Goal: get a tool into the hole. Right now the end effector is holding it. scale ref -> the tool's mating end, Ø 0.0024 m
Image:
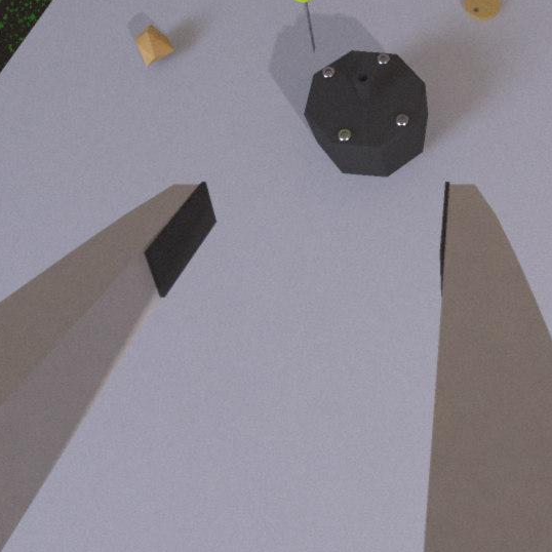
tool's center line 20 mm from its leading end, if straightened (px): (303, 26)
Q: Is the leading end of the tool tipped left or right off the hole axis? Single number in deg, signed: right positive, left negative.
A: -7.1
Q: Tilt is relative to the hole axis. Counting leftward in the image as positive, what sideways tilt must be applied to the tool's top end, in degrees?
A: 7.1°
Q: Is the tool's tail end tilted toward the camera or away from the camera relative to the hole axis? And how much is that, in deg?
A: 4.6° away
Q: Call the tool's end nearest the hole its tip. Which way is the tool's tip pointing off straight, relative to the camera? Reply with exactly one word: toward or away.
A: toward
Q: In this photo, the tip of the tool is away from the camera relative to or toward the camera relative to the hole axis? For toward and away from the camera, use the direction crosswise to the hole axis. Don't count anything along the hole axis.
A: away
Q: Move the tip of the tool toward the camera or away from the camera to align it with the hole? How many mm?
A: 17.9 mm toward
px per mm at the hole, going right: 2.0
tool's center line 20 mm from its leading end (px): (308, 22)
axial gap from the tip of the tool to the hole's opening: 6.2 mm
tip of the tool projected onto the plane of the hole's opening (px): (316, 60)
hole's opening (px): (363, 77)
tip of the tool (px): (313, 52)
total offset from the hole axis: 26.4 mm
